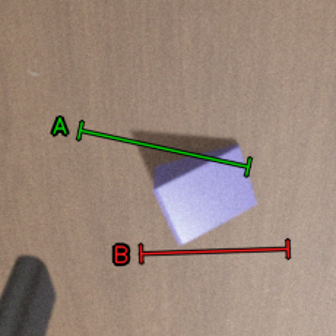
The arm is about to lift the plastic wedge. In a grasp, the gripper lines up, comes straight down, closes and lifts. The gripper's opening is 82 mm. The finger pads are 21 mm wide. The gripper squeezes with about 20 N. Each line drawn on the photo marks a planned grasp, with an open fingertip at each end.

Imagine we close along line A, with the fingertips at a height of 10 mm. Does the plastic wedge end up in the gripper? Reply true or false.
false
